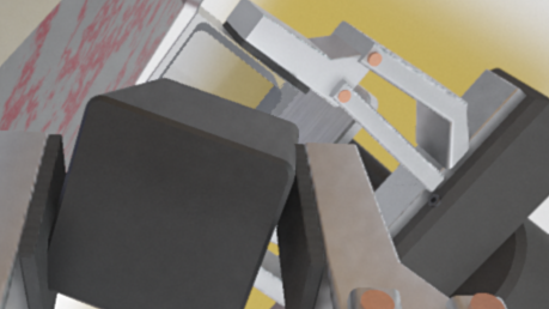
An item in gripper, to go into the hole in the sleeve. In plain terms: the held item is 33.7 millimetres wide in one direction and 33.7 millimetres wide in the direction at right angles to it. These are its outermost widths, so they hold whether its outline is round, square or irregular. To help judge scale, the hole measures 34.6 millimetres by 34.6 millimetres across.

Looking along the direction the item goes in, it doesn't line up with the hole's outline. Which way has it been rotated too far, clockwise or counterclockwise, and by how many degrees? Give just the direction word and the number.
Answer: counterclockwise 19
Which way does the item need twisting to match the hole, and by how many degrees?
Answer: Clockwise, 19°
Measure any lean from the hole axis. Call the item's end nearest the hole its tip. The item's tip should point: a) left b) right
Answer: a
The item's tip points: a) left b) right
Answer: b
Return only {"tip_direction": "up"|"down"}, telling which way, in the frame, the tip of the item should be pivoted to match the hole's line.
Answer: {"tip_direction": "up"}
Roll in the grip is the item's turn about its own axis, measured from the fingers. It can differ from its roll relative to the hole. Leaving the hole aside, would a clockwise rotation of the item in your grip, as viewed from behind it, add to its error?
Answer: Yes
